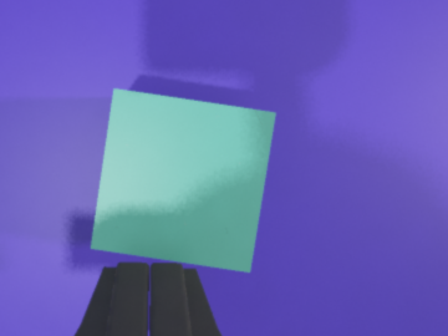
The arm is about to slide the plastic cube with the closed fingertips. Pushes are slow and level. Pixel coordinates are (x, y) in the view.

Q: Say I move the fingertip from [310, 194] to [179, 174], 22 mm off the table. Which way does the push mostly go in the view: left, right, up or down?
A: left

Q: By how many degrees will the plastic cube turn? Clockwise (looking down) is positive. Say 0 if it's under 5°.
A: 0
